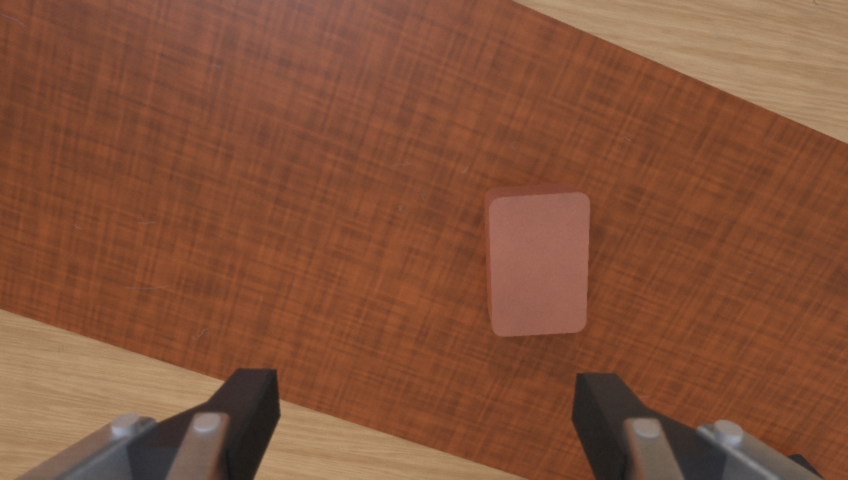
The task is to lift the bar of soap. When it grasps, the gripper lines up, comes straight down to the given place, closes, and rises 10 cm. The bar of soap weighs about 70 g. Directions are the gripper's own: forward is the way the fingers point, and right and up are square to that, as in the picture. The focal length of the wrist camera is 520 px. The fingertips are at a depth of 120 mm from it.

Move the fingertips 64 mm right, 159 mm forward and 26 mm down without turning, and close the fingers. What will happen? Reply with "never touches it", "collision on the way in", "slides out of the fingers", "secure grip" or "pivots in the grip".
secure grip
